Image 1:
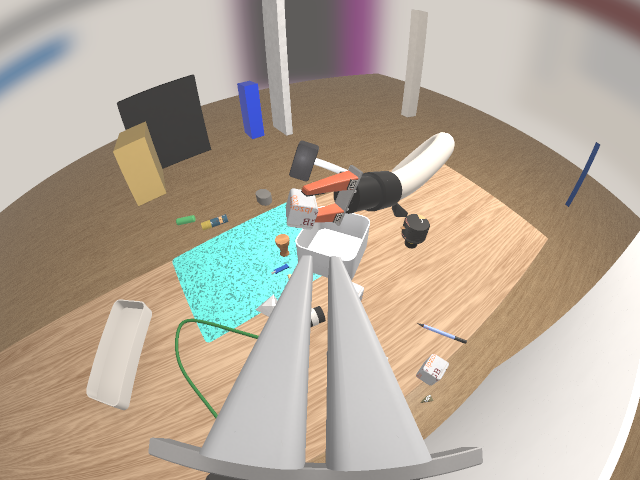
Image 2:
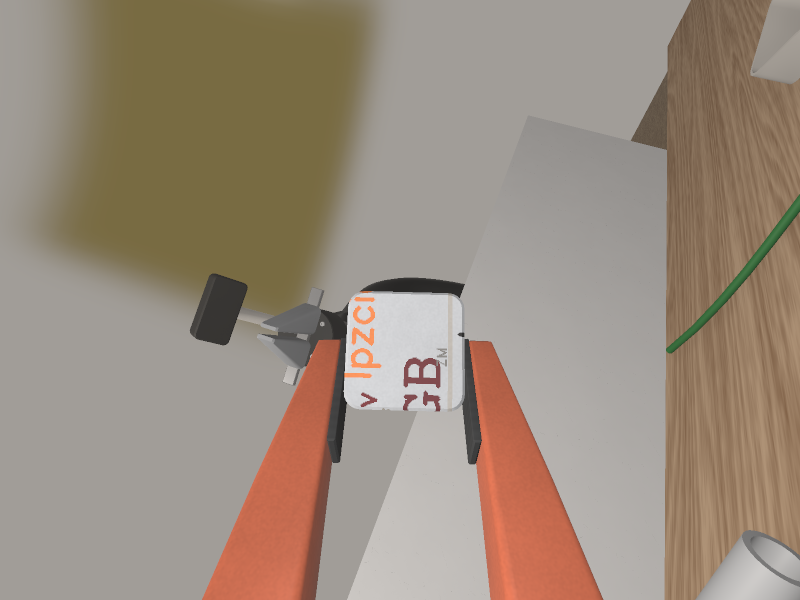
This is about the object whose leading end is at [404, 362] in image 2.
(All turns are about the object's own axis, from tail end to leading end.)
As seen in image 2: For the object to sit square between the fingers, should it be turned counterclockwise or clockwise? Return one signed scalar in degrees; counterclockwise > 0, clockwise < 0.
1.0
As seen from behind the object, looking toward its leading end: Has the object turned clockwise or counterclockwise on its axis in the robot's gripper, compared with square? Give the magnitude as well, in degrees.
Clockwise, 1.0°
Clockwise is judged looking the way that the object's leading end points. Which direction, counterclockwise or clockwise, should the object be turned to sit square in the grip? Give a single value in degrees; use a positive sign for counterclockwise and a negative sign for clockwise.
1.0
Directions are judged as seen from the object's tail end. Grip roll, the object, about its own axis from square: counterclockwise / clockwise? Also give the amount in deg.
Clockwise, 1.0°
